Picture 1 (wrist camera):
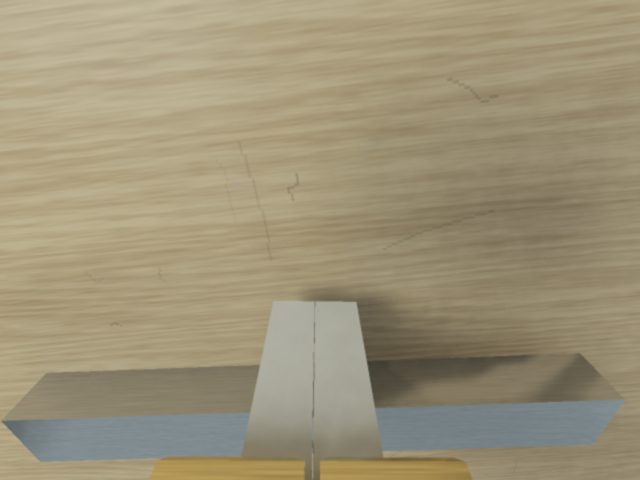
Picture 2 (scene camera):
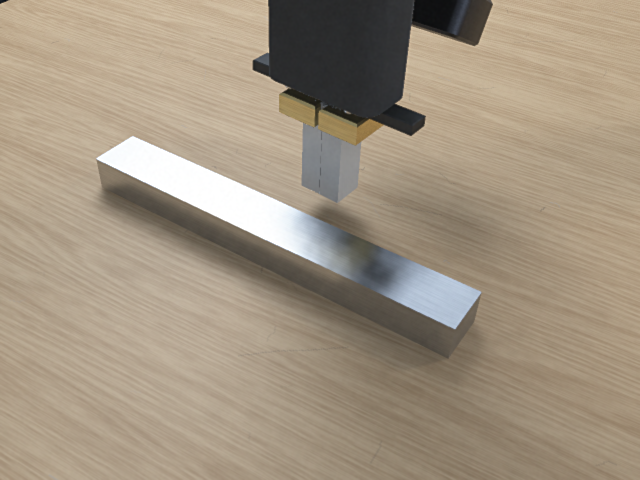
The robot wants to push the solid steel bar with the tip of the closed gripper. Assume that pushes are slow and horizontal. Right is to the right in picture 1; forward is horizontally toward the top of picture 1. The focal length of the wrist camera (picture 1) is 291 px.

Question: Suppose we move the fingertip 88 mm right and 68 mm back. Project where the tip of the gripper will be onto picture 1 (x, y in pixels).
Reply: (533, 447)

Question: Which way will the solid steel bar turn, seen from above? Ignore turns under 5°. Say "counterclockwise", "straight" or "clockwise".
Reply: clockwise

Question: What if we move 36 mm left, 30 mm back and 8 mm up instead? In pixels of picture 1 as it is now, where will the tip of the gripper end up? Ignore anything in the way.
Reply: (201, 409)
